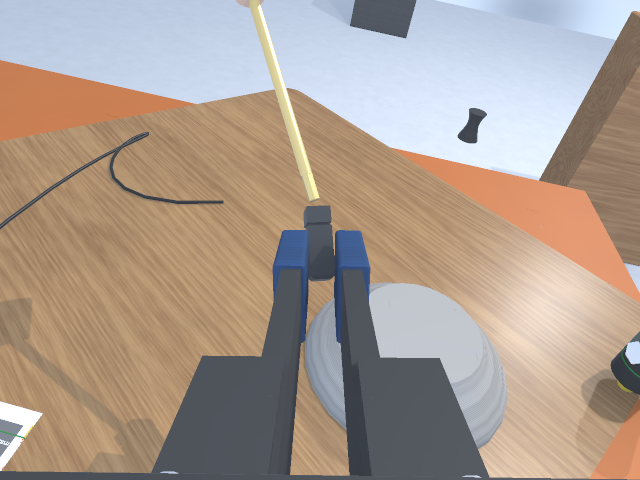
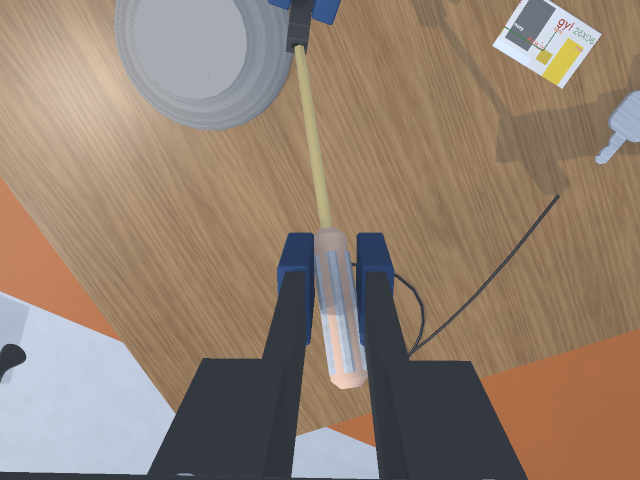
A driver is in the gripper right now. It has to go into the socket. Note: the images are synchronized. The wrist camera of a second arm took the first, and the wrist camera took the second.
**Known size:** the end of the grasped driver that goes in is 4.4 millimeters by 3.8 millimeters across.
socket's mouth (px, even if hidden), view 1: [316, 208]
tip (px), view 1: [314, 200]
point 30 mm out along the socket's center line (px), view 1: [310, 133]
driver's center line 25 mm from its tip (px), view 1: [295, 137]
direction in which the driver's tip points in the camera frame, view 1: [0.29, 0.95, -0.08]
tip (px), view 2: [298, 47]
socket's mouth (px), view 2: [296, 46]
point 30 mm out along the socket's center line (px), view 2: [289, 109]
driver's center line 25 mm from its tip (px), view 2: [306, 99]
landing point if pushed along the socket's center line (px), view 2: [299, 42]
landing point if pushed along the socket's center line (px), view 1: [314, 206]
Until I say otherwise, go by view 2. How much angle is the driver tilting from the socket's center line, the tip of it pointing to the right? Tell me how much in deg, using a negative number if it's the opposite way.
-13
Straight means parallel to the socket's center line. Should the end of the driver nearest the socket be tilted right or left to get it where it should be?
right
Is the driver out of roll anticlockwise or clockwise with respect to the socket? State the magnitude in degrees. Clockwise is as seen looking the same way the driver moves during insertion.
Can't tell exactly from this view: somewhere between 23° clockwise and 13° anticlockwise. I'd look again from closer, or from another side.
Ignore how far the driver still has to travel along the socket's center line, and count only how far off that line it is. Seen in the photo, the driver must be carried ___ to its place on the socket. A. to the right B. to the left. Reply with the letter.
B
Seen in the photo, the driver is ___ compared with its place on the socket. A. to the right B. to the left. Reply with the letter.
A
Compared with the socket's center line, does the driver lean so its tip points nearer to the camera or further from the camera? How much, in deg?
3° further
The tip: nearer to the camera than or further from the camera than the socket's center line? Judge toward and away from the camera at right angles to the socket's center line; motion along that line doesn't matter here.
nearer
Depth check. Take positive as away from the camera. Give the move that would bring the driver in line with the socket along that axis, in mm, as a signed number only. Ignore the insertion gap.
+3
